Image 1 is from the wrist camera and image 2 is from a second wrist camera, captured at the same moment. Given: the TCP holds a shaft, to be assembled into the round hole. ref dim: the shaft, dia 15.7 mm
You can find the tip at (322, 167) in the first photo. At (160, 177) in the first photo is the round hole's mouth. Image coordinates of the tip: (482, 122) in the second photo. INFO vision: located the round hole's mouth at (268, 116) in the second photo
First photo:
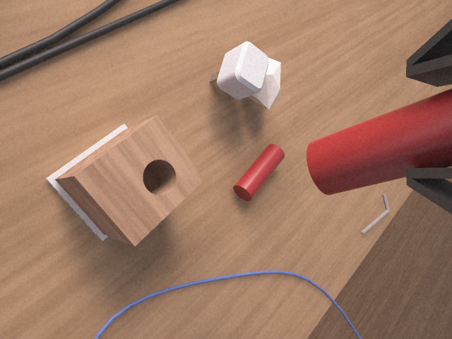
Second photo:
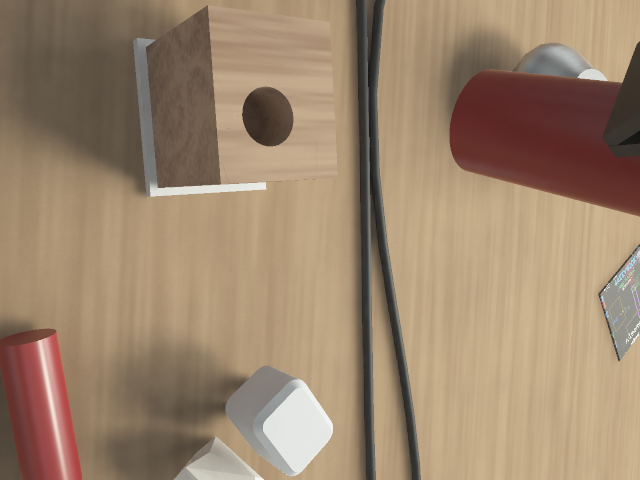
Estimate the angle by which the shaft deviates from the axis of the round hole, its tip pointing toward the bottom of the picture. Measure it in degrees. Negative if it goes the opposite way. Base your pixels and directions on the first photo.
12

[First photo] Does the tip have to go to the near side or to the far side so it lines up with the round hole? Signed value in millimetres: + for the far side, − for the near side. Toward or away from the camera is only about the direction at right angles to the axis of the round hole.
-13.1

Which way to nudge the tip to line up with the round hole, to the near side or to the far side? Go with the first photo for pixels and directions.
Near side

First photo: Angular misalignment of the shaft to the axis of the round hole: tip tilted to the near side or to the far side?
Near side

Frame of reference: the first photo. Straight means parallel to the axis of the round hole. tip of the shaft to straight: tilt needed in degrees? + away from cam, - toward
+10°
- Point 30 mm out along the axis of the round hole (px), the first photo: (193, 174)
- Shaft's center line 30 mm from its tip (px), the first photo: (447, 129)
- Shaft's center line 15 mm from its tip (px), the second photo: (574, 138)
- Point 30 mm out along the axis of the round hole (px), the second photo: (334, 100)
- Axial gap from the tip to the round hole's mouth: 78.1 mm
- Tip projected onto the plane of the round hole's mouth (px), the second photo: (245, 156)
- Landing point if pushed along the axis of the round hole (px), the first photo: (185, 176)

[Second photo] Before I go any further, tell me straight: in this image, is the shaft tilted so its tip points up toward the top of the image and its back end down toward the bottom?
Yes

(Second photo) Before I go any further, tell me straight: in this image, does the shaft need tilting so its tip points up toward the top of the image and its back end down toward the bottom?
No
